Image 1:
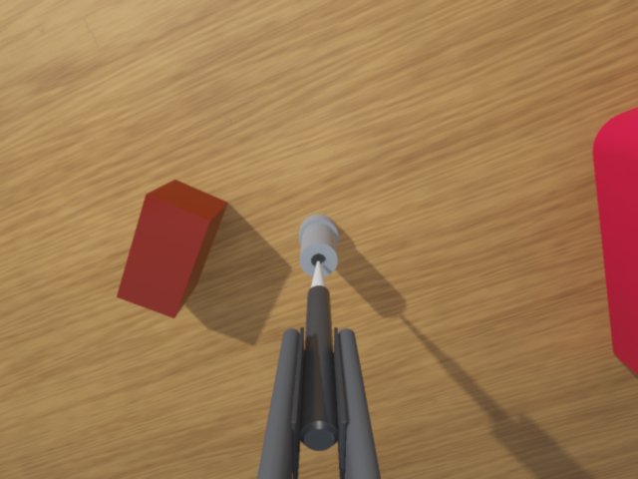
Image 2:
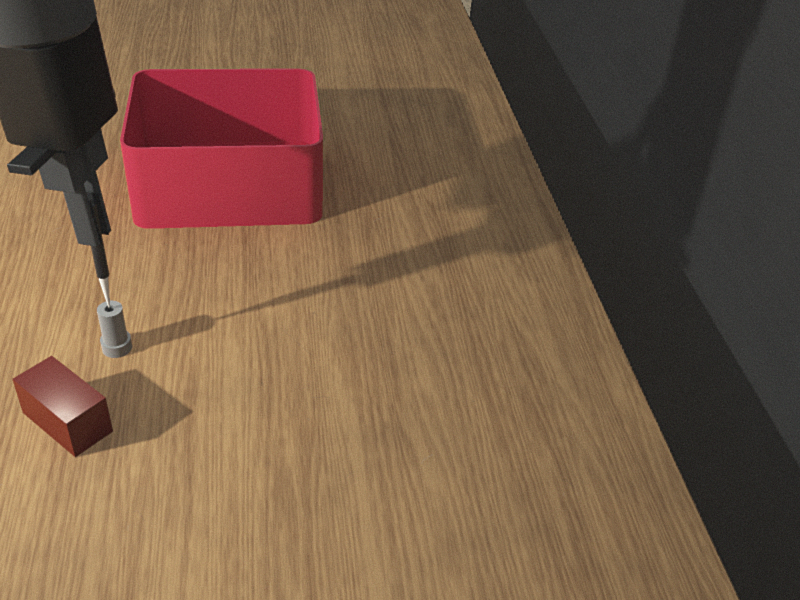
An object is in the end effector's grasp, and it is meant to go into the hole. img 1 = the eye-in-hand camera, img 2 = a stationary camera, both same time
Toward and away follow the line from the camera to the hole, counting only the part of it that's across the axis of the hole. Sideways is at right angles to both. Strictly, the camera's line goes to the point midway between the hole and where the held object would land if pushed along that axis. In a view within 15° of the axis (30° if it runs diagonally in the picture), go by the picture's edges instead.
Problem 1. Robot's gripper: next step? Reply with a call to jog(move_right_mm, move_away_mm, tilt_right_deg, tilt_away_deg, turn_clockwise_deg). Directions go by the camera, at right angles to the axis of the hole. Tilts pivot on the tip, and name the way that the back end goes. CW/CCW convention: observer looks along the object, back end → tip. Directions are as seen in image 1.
jog(0.1, -0.1, 0, 0, 0)
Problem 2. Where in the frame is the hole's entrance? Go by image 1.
(318, 260)
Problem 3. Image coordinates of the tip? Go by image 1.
(318, 262)
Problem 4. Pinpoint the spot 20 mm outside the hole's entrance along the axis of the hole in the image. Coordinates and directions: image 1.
(318, 281)
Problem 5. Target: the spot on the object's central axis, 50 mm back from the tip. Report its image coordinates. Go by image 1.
(318, 329)
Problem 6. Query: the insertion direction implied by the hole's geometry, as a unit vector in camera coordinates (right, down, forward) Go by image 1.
[0.00, -0.36, 0.93]
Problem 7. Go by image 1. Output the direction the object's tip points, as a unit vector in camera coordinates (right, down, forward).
[0.00, -0.36, 0.93]
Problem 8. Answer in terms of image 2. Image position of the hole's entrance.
(109, 308)
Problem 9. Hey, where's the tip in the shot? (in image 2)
(109, 306)
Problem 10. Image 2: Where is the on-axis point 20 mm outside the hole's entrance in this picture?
(105, 287)
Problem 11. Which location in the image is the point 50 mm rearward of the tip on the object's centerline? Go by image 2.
(98, 250)
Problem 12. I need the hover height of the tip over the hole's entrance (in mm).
2 mm
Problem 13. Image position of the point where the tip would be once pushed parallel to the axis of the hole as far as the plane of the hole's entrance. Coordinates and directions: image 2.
(109, 308)
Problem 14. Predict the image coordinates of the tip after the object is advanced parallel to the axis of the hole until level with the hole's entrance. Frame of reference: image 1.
(318, 260)
